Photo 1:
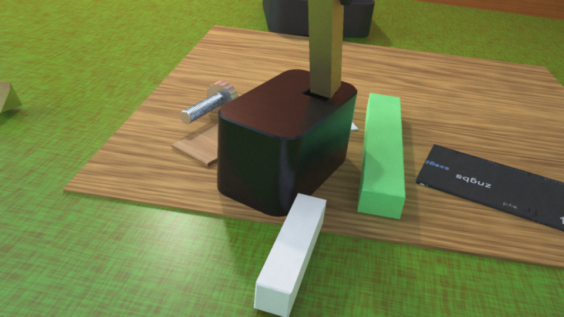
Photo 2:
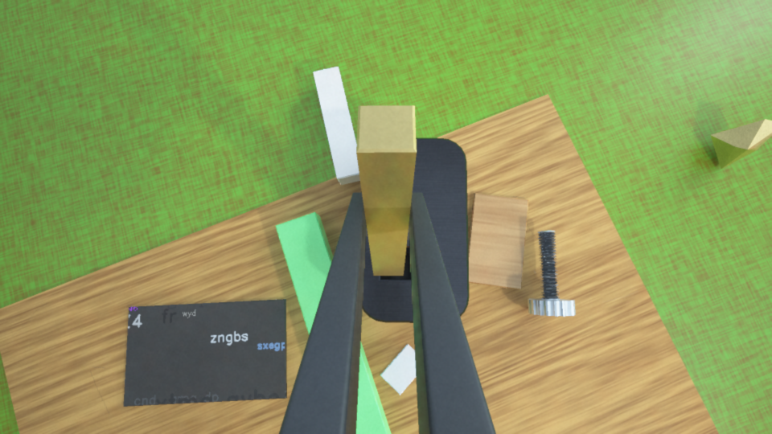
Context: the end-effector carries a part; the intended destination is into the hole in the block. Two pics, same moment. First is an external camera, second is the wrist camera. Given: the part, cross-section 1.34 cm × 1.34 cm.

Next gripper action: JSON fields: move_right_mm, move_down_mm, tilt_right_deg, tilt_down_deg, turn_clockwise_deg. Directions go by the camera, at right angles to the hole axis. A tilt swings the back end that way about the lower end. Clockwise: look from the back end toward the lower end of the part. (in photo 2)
{"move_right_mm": 3.9, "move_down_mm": 0.7, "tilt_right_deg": 0, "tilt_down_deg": 16, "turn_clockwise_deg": 1}
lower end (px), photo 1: (325, 89)
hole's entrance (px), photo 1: (319, 92)
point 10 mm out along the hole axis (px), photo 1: (321, 77)
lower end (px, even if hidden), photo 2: (388, 261)
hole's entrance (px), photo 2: (396, 263)
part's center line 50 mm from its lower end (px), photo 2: (387, 214)
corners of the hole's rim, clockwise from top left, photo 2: (380, 246), (413, 247), (412, 280), (380, 279)
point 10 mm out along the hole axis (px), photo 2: (397, 262)
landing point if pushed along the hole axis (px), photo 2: (388, 262)
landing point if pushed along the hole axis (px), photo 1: (324, 94)

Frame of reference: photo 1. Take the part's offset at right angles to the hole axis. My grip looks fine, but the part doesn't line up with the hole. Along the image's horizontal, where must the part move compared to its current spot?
To the left of it.

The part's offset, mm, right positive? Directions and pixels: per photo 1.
3.3 mm
